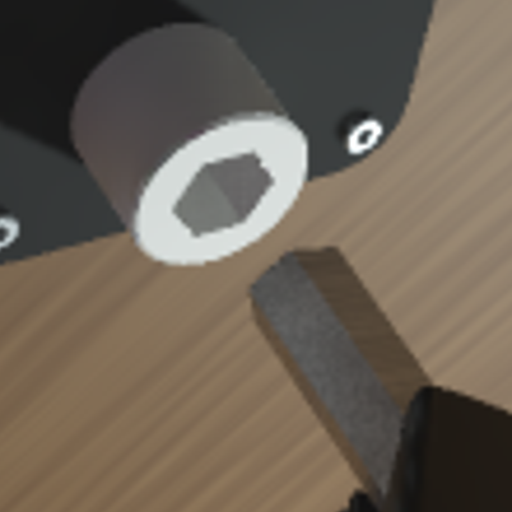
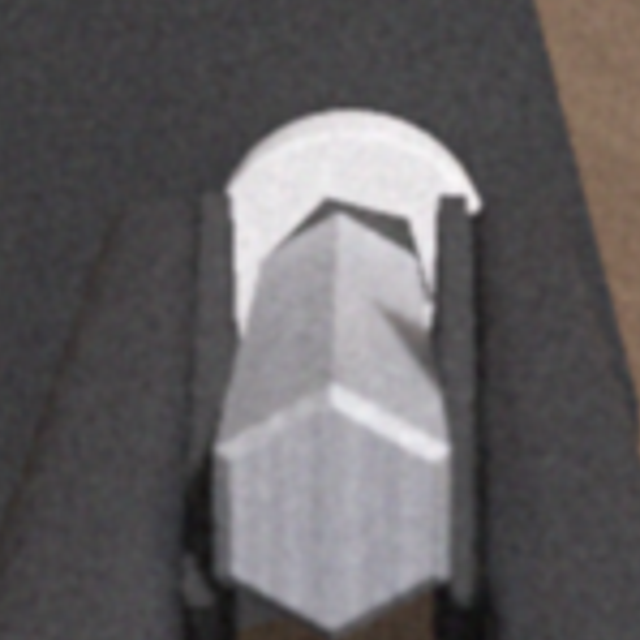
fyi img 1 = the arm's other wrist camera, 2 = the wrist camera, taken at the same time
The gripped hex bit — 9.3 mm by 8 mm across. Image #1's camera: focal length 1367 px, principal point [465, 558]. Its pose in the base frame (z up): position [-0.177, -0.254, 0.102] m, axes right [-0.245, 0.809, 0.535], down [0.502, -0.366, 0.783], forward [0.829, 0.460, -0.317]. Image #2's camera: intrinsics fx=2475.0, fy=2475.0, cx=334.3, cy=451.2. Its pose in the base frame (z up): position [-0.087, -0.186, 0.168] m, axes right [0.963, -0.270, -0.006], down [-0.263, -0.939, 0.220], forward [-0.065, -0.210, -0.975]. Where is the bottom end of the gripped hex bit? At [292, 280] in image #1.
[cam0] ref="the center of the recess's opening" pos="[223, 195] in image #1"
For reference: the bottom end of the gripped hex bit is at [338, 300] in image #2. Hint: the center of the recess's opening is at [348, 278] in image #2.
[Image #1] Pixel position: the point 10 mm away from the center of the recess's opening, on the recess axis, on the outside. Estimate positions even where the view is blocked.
[282, 281]
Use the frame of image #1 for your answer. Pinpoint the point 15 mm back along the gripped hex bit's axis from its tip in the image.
[387, 419]
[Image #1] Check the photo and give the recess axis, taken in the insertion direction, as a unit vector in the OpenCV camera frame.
[-0.53, -0.78, 0.32]
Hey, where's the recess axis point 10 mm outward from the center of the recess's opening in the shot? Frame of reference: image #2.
[348, 308]
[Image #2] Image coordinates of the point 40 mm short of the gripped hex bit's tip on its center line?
[332, 488]
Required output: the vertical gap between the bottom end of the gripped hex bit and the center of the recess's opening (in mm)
10.4 mm
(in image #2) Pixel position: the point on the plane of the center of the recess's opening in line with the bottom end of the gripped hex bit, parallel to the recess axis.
[339, 270]
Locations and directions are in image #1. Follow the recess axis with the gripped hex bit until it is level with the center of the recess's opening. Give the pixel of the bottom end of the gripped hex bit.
[230, 190]
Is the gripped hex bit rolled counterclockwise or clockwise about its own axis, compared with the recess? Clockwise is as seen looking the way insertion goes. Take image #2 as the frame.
Clockwise
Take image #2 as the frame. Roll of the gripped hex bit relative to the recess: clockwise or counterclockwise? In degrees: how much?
Clockwise, 16 degrees
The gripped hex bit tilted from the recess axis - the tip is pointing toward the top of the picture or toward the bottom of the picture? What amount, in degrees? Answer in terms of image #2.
0 degrees
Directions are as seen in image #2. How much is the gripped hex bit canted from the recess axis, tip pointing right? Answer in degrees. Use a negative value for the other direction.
0
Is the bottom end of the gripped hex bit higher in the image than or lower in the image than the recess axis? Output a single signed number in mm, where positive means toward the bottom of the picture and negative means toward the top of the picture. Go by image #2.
-0.5
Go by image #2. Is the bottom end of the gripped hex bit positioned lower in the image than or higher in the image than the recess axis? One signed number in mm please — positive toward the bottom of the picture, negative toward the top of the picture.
-0.5
